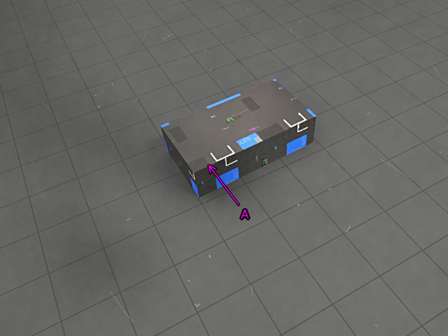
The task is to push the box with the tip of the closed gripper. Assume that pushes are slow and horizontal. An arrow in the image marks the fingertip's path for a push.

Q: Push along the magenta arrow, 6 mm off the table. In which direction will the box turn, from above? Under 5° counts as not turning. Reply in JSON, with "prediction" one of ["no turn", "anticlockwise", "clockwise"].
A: {"prediction": "clockwise"}

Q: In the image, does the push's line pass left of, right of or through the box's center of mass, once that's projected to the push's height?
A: Left of it

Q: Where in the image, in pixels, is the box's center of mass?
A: (239, 134)

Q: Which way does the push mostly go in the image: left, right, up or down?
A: up

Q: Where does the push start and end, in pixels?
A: From (238, 204) to (209, 165)
